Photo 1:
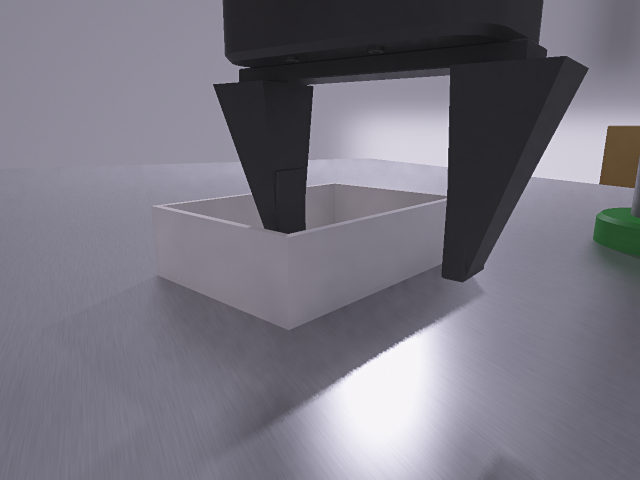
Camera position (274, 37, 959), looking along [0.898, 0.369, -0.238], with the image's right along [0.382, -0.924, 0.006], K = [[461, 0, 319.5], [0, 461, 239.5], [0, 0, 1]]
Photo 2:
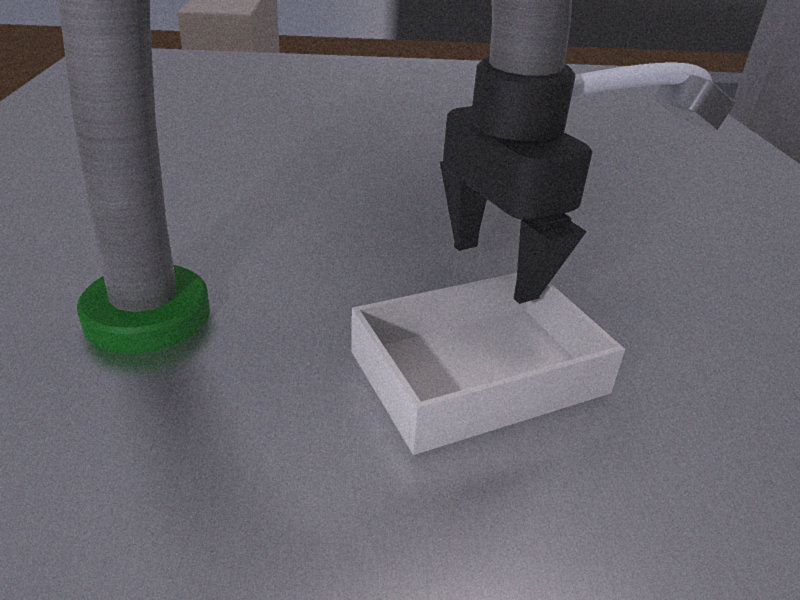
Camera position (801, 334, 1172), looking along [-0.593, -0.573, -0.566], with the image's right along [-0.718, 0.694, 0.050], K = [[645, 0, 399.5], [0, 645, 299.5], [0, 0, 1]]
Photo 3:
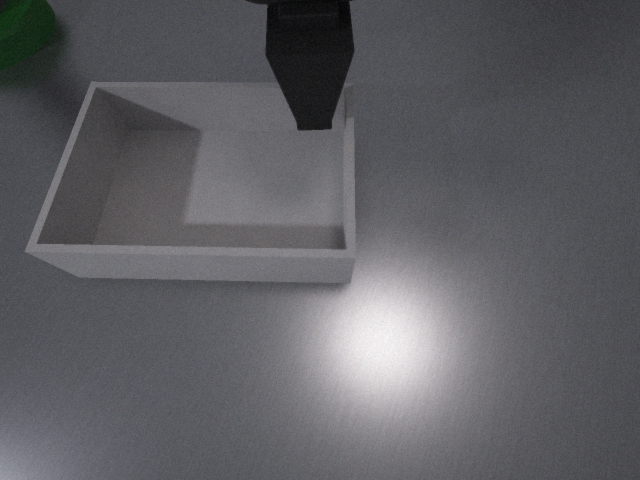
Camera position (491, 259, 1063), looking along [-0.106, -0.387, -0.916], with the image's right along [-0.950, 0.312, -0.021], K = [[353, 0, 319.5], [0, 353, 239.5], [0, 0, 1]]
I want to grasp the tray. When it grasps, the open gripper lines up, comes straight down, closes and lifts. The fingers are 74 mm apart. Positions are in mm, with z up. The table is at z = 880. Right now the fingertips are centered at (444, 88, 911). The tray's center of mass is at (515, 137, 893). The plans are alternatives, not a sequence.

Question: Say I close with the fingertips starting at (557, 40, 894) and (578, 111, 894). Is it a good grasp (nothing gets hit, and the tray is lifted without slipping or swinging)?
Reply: No.

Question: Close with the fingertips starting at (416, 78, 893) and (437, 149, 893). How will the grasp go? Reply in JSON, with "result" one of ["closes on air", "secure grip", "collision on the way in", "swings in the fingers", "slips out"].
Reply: {"result": "collision on the way in"}

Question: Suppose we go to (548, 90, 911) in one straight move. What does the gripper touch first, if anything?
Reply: Nothing

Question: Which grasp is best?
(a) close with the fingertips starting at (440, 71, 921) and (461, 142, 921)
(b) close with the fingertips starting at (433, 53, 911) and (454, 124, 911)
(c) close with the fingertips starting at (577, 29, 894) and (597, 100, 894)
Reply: (b)

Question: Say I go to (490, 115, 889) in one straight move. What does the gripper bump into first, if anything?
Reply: Nothing

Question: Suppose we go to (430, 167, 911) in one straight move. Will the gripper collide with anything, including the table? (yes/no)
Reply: yes

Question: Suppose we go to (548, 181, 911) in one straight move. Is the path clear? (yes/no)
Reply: no

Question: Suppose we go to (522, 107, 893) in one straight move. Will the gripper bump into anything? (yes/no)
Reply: no

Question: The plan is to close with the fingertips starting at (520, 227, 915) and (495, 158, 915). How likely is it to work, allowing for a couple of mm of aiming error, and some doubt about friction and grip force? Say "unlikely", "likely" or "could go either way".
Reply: could go either way
